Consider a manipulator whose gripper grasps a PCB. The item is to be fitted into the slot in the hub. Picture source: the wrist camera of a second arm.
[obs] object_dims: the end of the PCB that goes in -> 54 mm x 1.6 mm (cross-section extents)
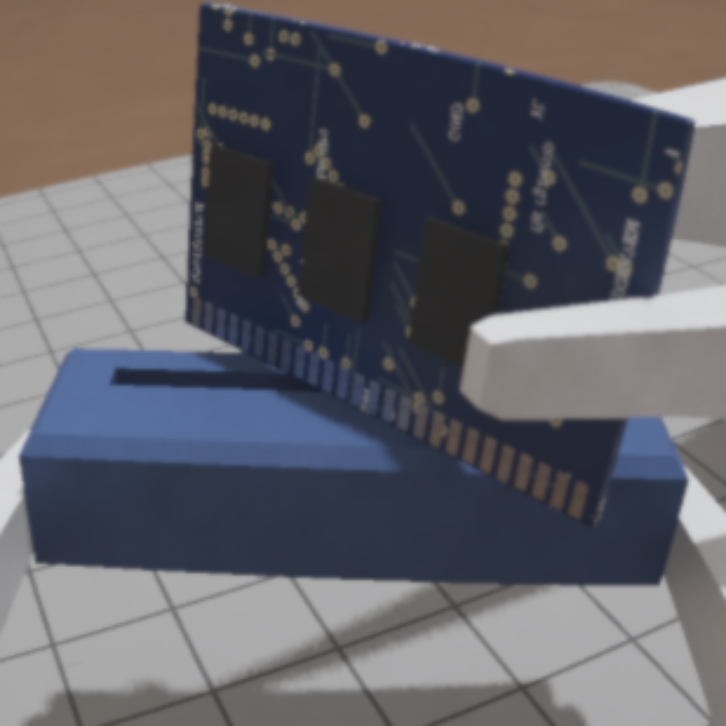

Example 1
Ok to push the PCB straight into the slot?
No. Tilt the PCB's tail end 3.9° to the left and 3.0° nearer to the camera, pivoting on its leading end. Turn it 40.1° anticlockwise, as seen from its tail end. Move the PCB 6.6 mm further from the camera. Then slide it straight in.

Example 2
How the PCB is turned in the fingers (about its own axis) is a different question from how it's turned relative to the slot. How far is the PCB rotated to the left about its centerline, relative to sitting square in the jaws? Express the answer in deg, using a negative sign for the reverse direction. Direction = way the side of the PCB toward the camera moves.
-25.7
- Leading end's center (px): [367, 410]
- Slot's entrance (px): [368, 384]
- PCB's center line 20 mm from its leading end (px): [391, 225]
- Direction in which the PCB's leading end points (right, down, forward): [-0.06, 0.87, 0.49]
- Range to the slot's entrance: 11.3 cm
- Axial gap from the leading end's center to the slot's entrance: 0.8 mm
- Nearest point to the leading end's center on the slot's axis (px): [368, 378]
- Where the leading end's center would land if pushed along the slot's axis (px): [367, 417]
